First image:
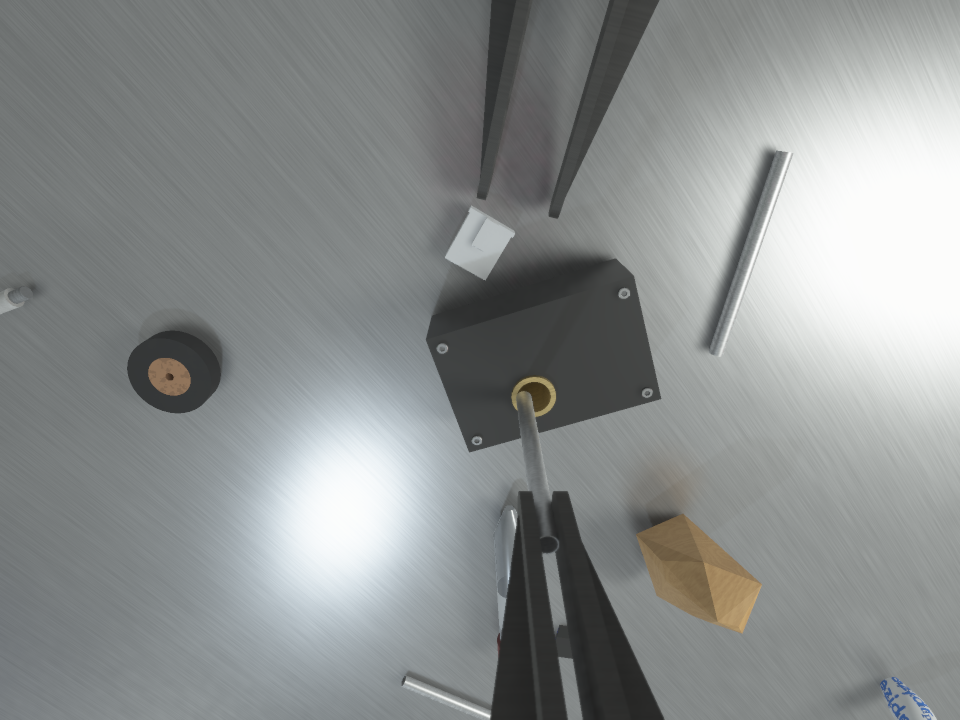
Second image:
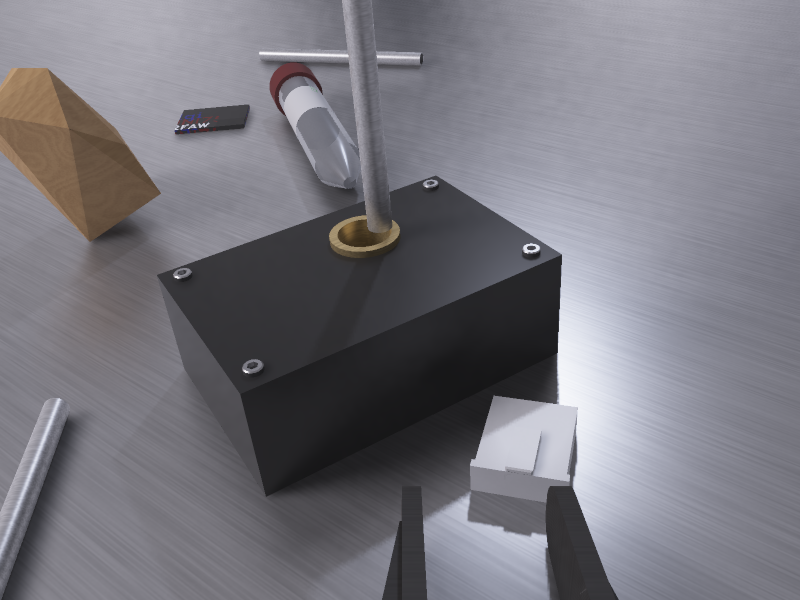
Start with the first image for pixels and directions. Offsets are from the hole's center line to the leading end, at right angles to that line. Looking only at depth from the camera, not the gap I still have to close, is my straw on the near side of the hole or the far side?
It's on the near side.
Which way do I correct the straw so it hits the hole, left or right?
right
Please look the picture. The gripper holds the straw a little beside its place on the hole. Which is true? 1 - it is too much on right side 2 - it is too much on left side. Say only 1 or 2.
2
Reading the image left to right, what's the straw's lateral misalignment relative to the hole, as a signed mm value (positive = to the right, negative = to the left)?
-4 mm
